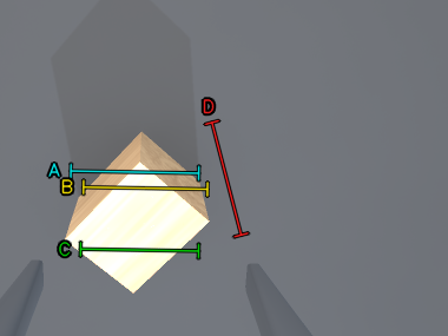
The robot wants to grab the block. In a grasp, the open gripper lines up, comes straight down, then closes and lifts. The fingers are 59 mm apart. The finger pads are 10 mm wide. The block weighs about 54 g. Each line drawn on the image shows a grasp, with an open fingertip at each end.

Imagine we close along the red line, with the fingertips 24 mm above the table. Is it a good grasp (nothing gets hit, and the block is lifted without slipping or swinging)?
No
